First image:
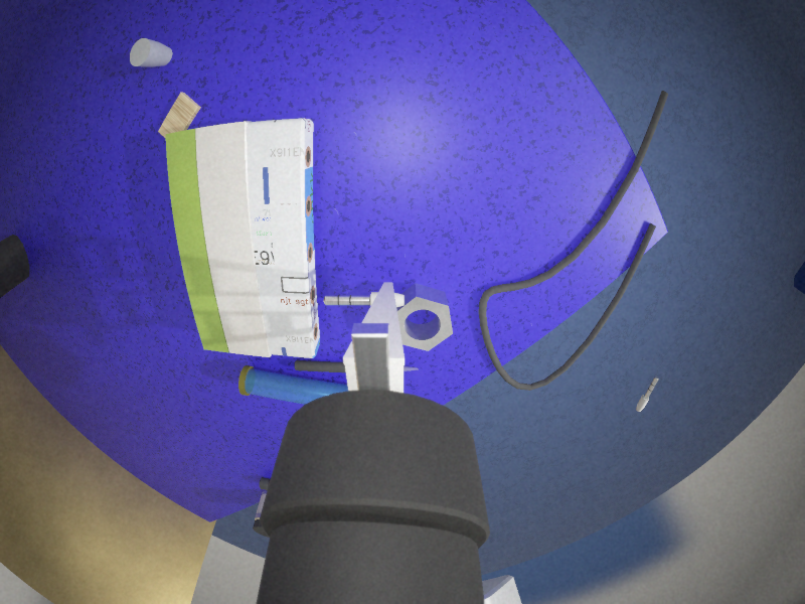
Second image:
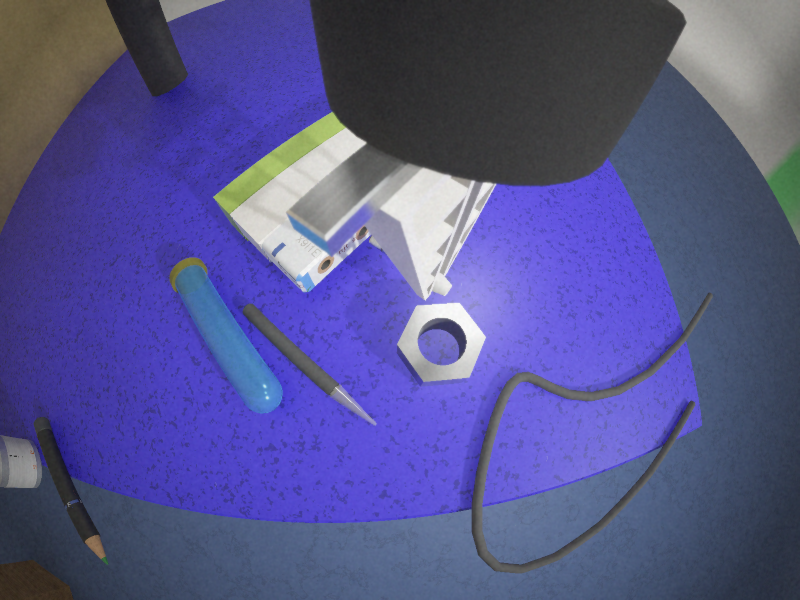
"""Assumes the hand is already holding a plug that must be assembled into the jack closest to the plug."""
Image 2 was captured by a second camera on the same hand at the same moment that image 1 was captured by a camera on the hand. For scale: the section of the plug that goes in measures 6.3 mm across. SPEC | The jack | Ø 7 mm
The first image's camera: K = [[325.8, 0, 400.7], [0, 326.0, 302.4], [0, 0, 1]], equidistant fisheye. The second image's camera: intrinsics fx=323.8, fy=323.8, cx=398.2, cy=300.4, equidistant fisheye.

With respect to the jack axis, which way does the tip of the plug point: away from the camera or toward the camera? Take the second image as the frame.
Toward

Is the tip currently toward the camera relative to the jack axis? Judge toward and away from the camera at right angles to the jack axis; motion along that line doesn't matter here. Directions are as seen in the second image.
Yes

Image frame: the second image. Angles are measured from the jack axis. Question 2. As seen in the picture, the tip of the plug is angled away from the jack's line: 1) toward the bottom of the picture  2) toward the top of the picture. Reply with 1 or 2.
1

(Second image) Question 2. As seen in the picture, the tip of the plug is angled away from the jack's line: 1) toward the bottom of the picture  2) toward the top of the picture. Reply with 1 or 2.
1
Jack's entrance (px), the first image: [312, 294]
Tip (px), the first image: [324, 300]
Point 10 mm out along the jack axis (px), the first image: [327, 295]
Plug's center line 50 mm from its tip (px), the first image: [403, 300]
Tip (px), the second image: [371, 237]
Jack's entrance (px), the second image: [363, 230]
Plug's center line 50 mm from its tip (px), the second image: [448, 290]
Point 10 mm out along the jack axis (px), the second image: [376, 240]
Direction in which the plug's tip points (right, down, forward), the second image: [-0.79, -0.58, 0.22]
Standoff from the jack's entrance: 8.5 mm
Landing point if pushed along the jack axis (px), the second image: [360, 229]
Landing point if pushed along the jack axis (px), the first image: [311, 299]
